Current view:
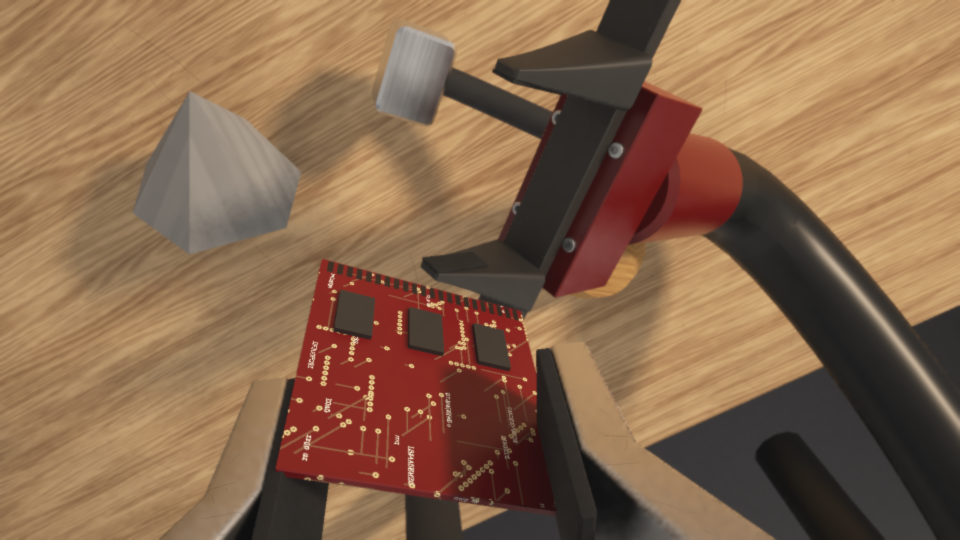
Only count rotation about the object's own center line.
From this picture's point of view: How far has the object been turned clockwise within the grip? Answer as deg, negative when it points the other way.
+26.5

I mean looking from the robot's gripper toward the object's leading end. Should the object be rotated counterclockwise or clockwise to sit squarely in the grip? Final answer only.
counterclockwise

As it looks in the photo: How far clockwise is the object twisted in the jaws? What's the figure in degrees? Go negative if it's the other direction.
+26.5

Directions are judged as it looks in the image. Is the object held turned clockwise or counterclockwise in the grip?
clockwise
